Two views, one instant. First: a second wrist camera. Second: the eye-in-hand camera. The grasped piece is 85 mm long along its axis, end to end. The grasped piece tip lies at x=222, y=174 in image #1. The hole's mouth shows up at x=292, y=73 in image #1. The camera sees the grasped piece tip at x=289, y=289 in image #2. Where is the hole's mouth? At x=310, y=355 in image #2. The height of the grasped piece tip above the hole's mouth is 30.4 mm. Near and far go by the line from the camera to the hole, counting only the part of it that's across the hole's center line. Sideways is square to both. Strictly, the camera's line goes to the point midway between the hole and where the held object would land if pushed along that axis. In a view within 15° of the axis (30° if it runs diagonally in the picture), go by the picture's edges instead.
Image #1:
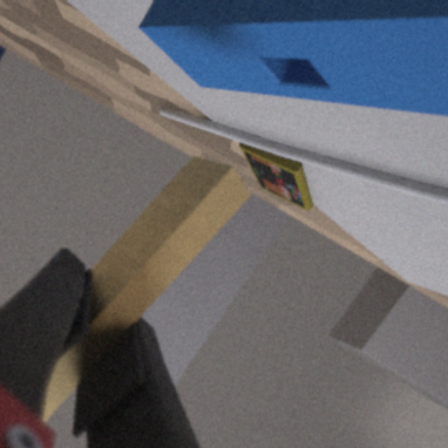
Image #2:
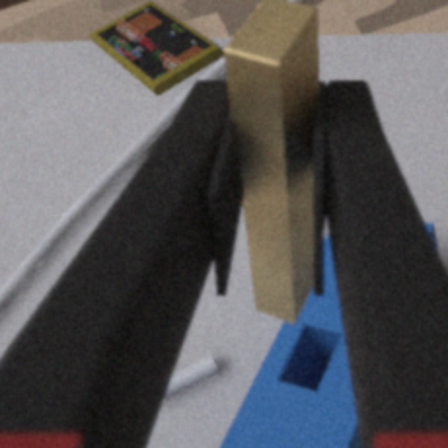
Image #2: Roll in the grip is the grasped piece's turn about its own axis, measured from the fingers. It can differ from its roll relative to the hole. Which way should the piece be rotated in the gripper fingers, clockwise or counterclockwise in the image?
Counterclockwise
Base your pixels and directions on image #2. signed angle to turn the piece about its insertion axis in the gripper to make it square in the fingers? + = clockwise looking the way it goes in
-22.1°
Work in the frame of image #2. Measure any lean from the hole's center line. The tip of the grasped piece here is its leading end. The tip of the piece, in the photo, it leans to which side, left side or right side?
left
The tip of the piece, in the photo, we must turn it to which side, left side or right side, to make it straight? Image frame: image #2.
right
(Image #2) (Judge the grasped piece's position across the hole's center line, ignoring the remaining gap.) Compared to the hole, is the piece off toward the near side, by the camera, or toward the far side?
Toward the near side, 1.2 mm.
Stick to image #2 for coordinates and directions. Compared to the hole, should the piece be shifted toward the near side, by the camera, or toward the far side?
Toward the far side, 1.2 mm.
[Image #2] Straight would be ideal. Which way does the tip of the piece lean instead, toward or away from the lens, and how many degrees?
Away from the lens, 9.5°
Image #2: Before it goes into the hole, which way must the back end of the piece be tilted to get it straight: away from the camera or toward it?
The back end must be tilted 9.5° away from the camera.
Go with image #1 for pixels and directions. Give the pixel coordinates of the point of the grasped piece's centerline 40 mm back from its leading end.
x=121, y=285
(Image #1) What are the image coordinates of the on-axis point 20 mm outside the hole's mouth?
x=247, y=142
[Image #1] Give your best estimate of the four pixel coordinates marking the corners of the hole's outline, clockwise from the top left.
x=256, y=58, x=307, y=60, x=329, y=88, x=279, y=83
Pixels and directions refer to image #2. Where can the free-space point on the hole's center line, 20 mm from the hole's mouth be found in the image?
x=293, y=312
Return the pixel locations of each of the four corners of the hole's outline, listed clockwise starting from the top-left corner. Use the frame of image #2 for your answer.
x=305, y=323, x=341, y=332, x=316, y=390, x=279, y=379
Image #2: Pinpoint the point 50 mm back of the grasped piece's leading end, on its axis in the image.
x=281, y=158
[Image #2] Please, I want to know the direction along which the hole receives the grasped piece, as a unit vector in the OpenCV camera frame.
[0.21, 0.79, 0.58]
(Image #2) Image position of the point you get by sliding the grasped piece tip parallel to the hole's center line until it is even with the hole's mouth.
x=316, y=357
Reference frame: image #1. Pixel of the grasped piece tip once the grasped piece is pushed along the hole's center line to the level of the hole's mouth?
x=289, y=69
